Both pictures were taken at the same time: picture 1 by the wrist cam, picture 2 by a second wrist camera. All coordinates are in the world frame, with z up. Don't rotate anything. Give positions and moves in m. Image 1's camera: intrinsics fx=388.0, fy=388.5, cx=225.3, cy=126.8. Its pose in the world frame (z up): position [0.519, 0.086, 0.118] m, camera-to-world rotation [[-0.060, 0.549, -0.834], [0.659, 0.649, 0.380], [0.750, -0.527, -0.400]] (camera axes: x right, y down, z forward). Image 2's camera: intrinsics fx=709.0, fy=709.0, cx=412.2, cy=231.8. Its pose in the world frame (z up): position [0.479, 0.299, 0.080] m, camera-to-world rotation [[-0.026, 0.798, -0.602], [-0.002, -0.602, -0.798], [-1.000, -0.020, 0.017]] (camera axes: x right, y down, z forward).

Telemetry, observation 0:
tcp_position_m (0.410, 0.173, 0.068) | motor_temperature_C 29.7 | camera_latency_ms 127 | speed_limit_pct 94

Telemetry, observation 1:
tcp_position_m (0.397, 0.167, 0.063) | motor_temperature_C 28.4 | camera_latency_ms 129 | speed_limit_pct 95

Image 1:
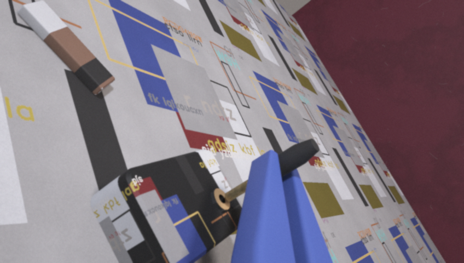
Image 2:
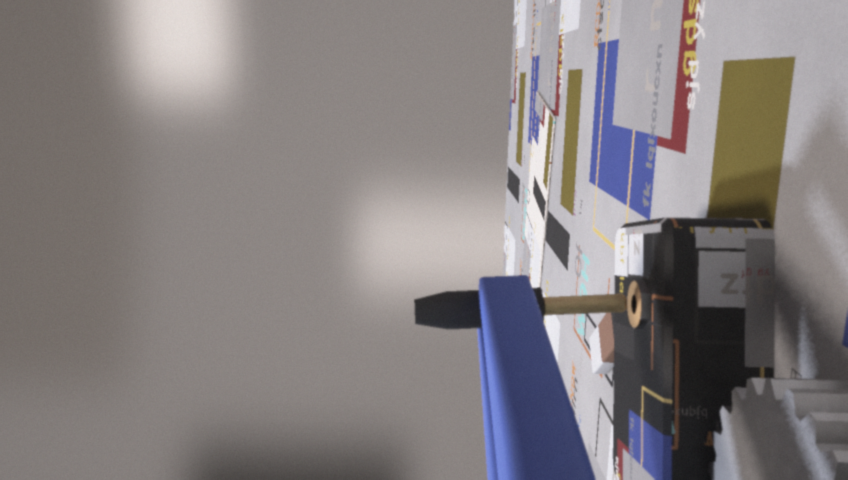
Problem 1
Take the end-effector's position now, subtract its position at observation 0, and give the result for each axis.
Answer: (-0.013, -0.006, -0.005)

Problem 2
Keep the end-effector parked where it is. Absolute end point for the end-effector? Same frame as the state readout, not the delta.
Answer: (0.397, 0.167, 0.063)

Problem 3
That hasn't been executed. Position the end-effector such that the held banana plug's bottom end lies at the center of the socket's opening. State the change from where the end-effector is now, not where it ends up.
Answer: (0.000, -0.001, -0.002)

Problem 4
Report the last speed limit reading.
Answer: 95%
